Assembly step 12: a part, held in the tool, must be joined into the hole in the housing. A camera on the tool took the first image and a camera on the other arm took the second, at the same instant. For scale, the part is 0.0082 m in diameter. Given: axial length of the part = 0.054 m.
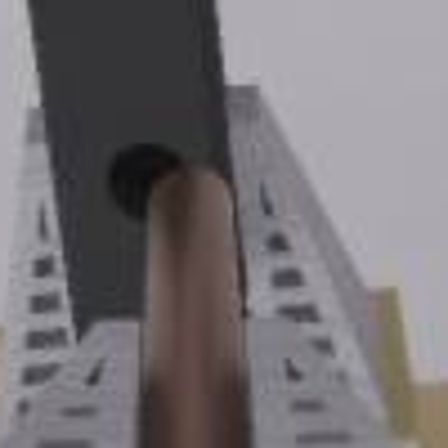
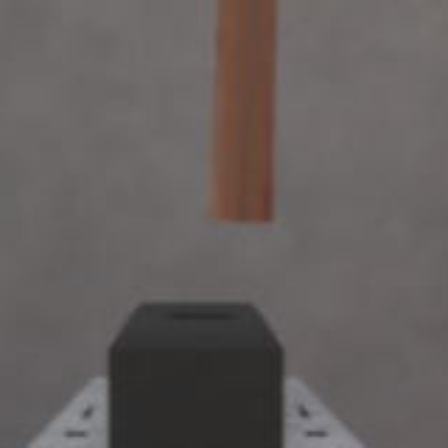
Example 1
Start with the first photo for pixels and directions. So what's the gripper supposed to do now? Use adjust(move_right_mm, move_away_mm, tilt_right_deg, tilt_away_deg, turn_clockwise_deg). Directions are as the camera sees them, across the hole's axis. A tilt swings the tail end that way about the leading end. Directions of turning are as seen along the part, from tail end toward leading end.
adjust(-4.5, 3.2, -2, 0, 0)

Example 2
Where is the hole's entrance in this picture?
(148, 182)

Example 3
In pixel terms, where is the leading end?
(190, 205)

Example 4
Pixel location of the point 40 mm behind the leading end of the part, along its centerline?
(194, 437)

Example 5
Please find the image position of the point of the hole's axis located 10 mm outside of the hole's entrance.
(143, 224)

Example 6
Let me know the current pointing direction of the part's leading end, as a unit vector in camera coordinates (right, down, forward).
[-0.03, -0.22, 0.98]

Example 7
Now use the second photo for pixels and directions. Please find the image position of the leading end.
(241, 221)

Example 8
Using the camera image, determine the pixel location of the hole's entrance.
(202, 316)

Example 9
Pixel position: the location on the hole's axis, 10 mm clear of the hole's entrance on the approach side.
(202, 235)

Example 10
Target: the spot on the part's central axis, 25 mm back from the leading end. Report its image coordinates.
(246, 29)

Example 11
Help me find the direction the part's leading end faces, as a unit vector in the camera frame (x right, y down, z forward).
[-0.03, 0.99, -0.11]

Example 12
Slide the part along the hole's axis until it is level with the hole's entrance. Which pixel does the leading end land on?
(242, 314)

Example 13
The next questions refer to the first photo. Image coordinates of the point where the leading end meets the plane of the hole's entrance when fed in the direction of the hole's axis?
(193, 157)

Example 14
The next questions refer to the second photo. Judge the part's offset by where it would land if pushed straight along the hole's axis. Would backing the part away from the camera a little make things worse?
Yes

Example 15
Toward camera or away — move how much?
2.4 mm toward the camera.
